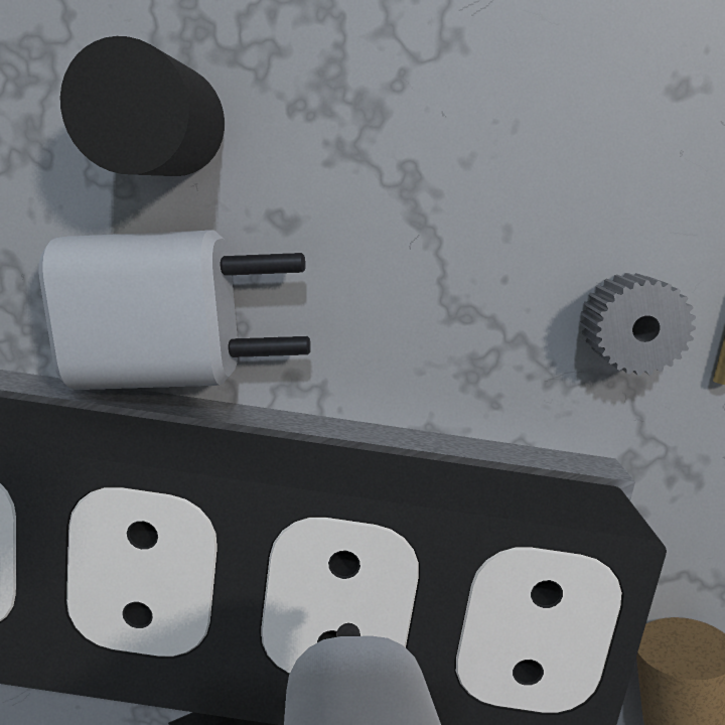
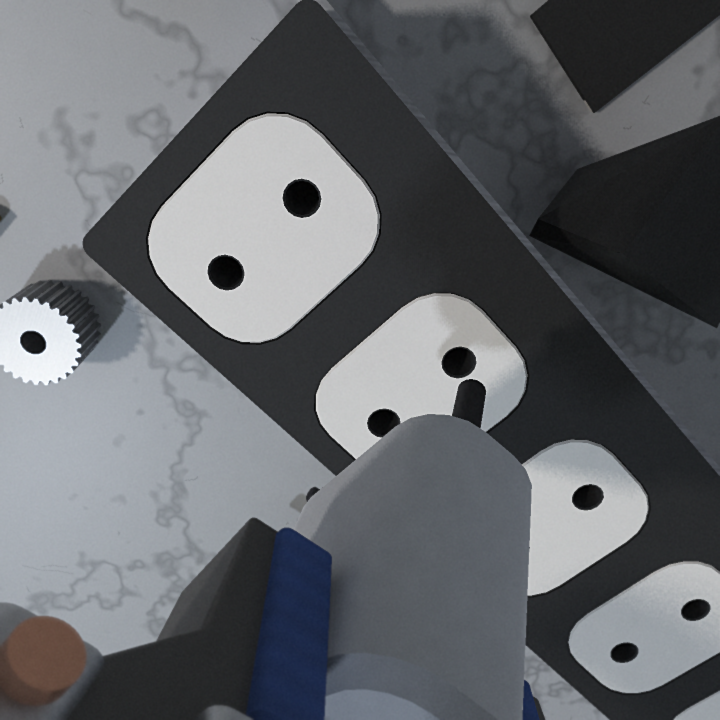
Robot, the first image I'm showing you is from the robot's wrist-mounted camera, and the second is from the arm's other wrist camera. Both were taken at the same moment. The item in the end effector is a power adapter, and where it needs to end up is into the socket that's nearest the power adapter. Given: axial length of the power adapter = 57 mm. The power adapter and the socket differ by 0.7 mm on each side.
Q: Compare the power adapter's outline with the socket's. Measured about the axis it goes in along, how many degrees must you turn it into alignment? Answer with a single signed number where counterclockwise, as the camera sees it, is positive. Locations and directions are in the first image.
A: -7 degrees
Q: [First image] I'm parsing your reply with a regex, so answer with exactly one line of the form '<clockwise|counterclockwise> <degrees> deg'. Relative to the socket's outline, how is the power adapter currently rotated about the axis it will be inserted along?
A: counterclockwise 7 deg
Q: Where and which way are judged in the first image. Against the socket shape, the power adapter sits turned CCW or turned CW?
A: CCW
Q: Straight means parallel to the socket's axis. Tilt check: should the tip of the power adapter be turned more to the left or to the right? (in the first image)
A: right
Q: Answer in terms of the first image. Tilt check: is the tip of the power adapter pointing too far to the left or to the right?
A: left
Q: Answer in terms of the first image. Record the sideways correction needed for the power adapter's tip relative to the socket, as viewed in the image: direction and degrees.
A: Right, 5°
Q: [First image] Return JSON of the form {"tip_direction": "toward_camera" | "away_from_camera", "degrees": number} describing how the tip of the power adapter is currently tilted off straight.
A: {"tip_direction": "away_from_camera", "degrees": 15}
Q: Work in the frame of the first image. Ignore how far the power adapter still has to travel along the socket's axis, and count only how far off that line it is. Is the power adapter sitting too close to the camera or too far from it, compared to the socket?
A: Too far
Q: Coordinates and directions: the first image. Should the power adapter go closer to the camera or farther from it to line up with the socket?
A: Closer
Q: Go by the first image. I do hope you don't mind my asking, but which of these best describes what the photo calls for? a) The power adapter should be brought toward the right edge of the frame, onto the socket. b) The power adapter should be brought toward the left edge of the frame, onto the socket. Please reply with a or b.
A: b
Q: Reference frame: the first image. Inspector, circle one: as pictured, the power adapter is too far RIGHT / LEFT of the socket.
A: Right
